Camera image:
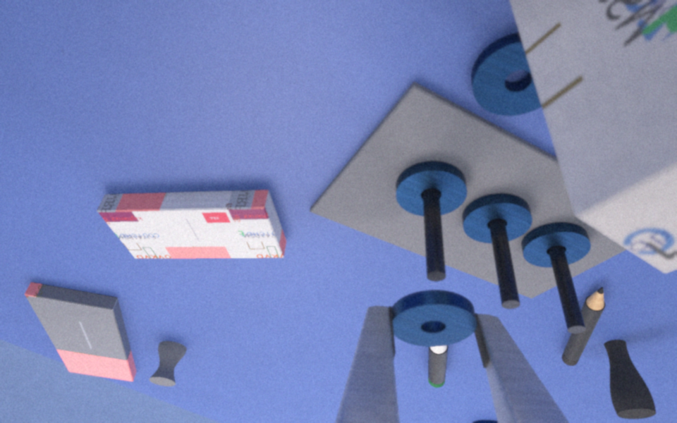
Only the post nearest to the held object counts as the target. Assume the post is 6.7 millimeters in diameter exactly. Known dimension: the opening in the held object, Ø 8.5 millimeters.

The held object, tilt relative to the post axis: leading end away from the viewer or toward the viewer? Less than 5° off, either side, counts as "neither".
neither
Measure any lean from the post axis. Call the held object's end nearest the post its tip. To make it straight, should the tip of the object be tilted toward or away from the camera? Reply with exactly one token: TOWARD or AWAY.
TOWARD
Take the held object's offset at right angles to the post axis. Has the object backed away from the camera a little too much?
Yes
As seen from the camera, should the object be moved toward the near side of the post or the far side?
near
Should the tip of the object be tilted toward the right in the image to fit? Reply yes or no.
yes
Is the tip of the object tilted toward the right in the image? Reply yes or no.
no
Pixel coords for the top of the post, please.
(436, 276)
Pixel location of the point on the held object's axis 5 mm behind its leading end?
(433, 325)
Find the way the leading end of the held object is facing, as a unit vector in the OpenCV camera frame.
[0.05, -0.74, 0.68]
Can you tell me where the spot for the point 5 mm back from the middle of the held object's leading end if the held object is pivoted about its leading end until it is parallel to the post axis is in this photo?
(432, 325)
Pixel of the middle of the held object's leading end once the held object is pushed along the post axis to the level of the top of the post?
(430, 281)
